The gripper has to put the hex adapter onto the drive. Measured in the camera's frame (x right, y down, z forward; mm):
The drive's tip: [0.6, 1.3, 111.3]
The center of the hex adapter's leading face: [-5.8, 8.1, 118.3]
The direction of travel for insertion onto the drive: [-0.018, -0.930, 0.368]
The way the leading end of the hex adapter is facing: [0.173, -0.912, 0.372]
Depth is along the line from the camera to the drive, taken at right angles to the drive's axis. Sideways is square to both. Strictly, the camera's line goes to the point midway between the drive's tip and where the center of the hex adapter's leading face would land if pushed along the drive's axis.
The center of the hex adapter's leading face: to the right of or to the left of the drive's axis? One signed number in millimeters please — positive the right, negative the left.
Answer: -6
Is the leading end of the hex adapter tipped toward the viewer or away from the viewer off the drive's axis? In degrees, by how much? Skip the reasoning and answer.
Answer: 0°
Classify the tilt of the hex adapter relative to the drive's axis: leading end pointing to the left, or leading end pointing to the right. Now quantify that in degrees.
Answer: right, 11°
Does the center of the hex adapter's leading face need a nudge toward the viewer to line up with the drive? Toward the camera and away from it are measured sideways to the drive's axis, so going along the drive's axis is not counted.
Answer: yes
